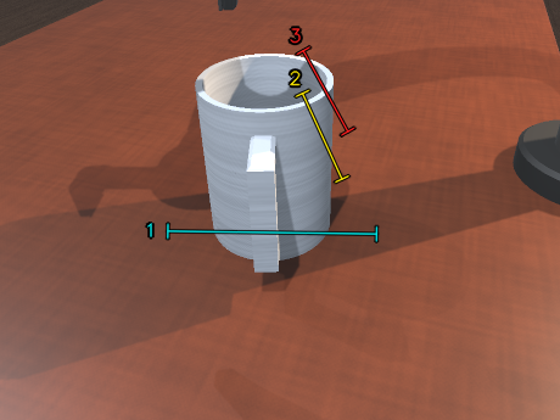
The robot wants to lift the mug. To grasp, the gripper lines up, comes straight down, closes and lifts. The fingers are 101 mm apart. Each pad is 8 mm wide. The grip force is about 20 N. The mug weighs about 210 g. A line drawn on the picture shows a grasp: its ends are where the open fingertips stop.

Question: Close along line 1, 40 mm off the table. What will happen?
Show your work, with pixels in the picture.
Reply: Open fingertips: (167, 231) and (376, 233)
Way in: clear.
The fingers overlap it by 42 mm from their tips.
Width at the pads: 11 mm
Once gripped, the pads press on it head-on.
Weight: about 210 g
Center of mass: (268, 170), 50 mm horizontally from the middle of where it's gripped
The pads can hold that.
Answer: It's held firmly, and lifts cleanly.
